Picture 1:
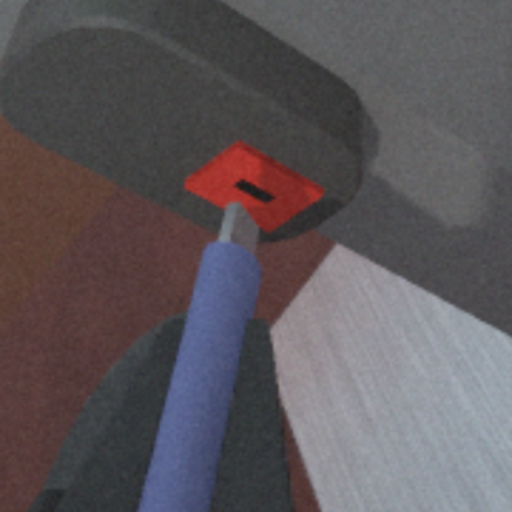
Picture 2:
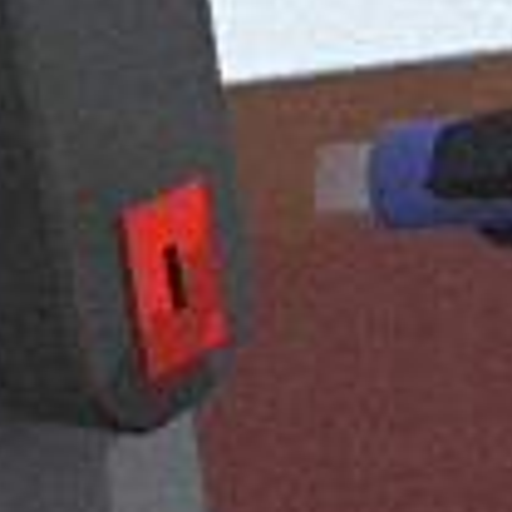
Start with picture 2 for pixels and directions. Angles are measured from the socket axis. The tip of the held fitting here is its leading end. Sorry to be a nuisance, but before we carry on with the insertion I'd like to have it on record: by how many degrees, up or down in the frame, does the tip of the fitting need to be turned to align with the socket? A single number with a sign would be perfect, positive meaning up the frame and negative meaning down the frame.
+4.1°

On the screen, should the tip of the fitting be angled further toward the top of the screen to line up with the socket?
Yes

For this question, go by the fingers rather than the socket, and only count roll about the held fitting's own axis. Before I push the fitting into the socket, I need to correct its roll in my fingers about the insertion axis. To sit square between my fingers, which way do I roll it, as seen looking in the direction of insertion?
Clockwise

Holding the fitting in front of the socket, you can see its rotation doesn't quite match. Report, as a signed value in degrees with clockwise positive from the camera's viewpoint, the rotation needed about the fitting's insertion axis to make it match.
-21.9 degrees

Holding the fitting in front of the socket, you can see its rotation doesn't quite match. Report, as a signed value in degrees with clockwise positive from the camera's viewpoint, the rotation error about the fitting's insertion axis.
+21.9 degrees

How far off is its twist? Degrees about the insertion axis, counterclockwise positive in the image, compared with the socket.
-21.9

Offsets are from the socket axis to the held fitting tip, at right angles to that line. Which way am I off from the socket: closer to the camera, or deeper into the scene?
Deeper into the scene.

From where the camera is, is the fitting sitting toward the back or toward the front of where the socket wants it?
back

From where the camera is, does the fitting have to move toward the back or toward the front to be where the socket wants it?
front

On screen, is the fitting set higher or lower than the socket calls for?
higher

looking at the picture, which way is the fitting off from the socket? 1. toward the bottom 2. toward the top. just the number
2

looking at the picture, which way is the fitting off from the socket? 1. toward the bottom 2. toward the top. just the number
2
